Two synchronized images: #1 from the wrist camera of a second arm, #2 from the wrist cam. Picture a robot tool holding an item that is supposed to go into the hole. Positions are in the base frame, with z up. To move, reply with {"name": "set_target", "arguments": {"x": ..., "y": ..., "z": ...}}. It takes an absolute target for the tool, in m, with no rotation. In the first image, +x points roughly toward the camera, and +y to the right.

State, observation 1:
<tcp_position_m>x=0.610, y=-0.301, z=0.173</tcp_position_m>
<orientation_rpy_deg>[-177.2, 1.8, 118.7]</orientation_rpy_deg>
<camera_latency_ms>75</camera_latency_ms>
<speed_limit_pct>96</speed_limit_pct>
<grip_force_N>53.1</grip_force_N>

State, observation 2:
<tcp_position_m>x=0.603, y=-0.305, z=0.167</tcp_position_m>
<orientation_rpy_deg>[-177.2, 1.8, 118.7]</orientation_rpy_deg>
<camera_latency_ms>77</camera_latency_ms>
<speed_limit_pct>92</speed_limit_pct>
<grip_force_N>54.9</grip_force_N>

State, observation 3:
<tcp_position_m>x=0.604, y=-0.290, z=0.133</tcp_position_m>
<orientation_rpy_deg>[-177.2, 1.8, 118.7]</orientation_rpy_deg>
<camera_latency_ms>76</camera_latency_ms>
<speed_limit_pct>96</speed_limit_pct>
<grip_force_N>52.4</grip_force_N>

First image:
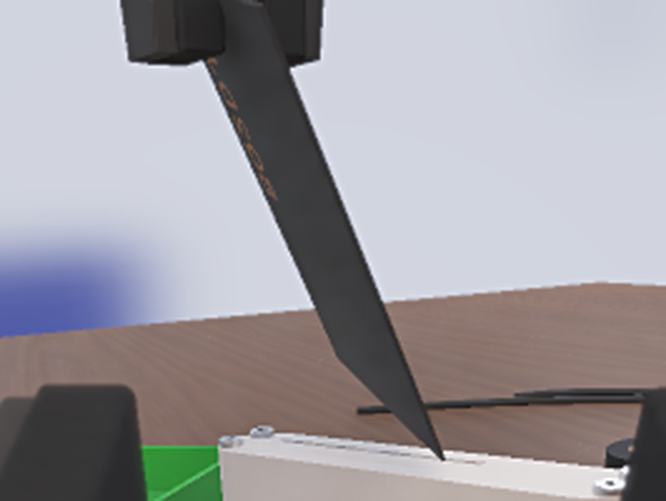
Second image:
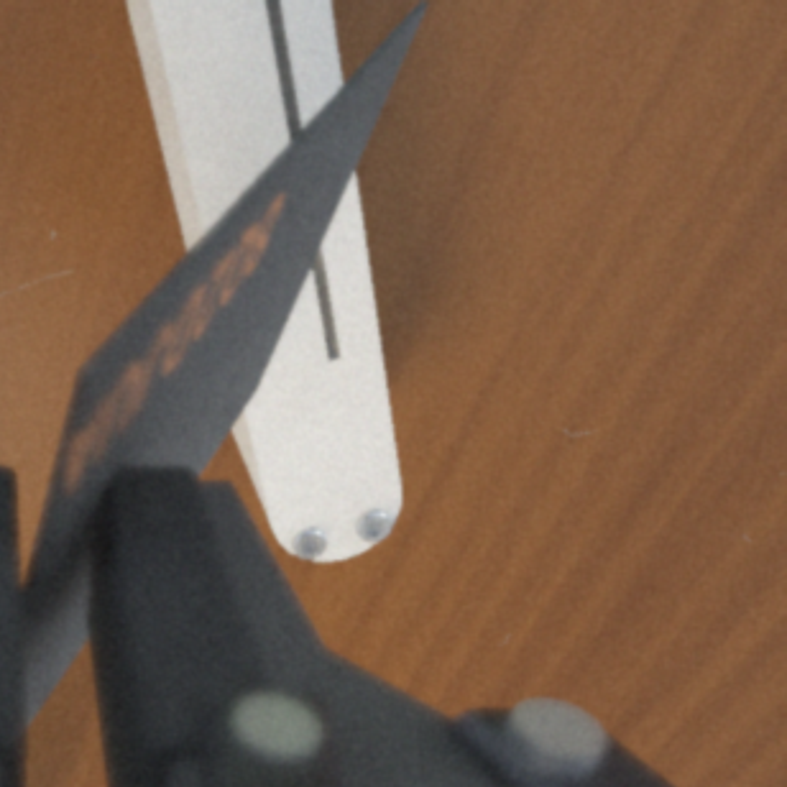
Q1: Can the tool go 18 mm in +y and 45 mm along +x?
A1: {"name": "set_target", "arguments": {"x": 0.649, "y": -0.272, "z": 0.133}}

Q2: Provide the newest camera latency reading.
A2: 76 ms

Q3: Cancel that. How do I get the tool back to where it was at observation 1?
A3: {"name": "set_target", "arguments": {"x": 0.610, "y": -0.301, "z": 0.173}}
